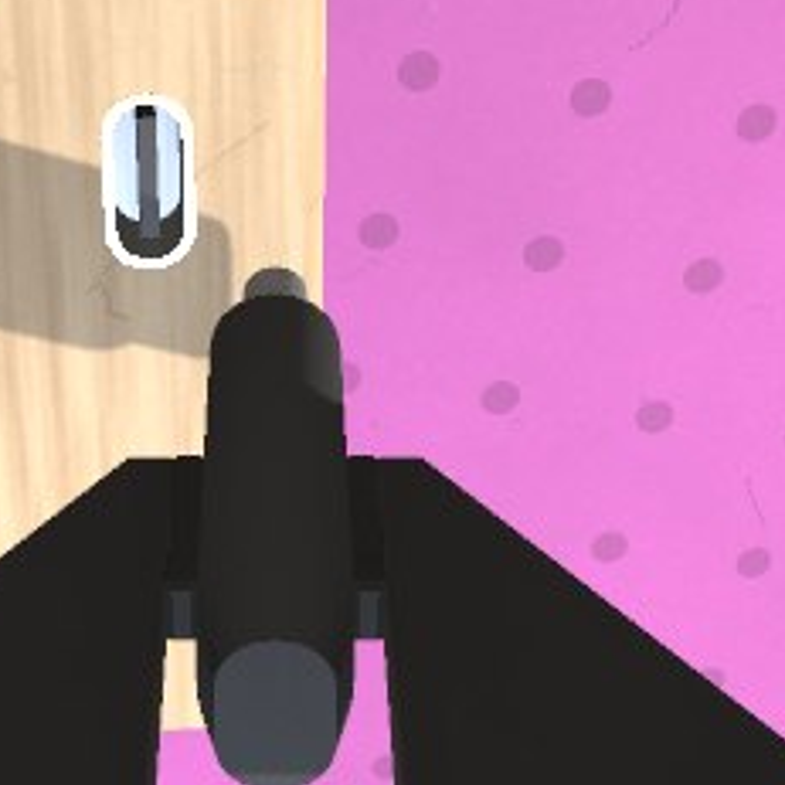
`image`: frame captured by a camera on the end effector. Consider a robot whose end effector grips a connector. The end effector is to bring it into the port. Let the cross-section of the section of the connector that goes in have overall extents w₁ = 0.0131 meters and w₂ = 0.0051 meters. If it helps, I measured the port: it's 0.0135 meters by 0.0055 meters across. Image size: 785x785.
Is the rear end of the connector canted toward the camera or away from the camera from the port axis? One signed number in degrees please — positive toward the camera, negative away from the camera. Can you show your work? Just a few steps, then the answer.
If it were straight, the connector would be seen about 31° from end-on
It's seen about 30° from end-on
Its rear end leans 31 - 30 = 1° toward the camera, so its tip points away from the camera
=> 1
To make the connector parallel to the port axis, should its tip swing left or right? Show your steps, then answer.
Tip at (275, 337)
30 mm back along its center line: (275, 561)
If it were straight, that would be at (318, 562)
The difference has a component of 42.9 px left
At about 14.96 px/mm, that's 42.9 / 14.96 = 2.9 mm
Its rear end leans asin(2.9 / 30) = 6° that way, so its tip points right
=> Left
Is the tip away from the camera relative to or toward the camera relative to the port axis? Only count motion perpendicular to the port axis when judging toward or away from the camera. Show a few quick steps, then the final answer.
Tip at (275, 337), port at (149, 183)
Gap along the axis ≈ 5.0 mm
Pushed straight in, it lands at (269, 307)
Its miss has a component of 140.3 px away from the camera
Scale that way ≈ 11.02 px/mm
Offset = 140.3 / 11.02 = 12.7 mm
=> Away
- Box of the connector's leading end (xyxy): [243, 266, 307, 406]
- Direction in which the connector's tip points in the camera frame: [0.00, -0.51, 0.86]
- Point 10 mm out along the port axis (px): (154, 241)
